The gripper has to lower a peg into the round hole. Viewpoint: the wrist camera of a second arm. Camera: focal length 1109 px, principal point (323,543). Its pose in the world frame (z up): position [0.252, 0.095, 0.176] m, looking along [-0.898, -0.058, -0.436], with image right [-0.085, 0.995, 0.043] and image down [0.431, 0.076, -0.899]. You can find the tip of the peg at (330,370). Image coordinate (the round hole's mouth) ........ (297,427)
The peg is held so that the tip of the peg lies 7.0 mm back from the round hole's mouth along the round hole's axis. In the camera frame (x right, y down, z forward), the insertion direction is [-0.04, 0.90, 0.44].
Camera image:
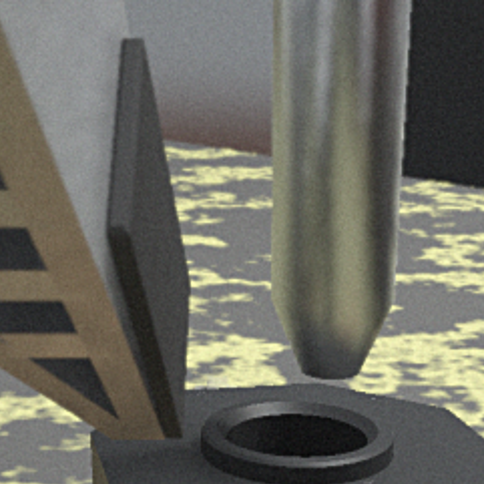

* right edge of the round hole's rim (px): (368,430)
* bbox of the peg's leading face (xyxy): [301, 362, 359, 379]
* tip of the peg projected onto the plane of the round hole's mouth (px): (327,426)
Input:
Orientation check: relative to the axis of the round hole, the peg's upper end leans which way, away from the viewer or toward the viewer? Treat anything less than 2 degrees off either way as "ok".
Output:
ok
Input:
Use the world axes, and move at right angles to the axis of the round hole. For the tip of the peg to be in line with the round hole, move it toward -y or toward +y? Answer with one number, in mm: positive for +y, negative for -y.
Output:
-3.5
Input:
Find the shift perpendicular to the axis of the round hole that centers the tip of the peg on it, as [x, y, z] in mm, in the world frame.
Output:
[1.1, -3.5, 0.0]
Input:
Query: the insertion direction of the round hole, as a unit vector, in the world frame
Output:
[0.00, 0.00, -1.00]
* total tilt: 1 degree
